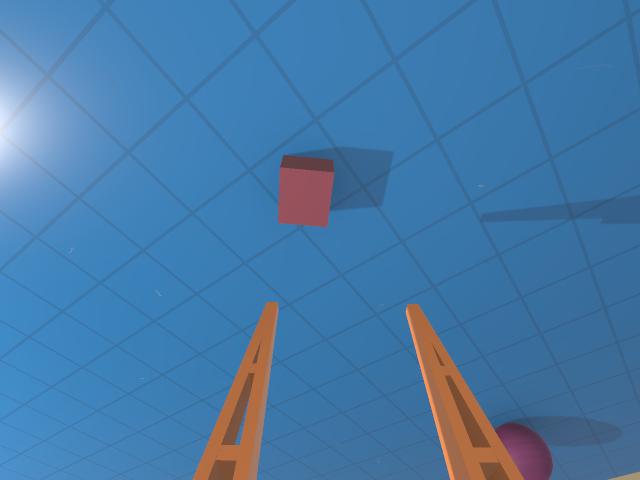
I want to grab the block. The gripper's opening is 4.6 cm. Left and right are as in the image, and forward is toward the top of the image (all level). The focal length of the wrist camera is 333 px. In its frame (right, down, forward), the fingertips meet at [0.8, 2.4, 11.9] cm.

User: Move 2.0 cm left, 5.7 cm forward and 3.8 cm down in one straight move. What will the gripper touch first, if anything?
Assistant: Nothing

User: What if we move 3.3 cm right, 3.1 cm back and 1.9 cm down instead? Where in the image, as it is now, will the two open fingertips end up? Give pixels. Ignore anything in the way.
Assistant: [360, 326] and [460, 327]

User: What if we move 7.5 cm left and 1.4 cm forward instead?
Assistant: [50, 275] and [188, 277]

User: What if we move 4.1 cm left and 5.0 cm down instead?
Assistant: [204, 233] and [299, 234]

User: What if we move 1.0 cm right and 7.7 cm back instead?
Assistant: [310, 423] and [405, 424]

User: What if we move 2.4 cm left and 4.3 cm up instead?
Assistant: [162, 429] and [347, 431]
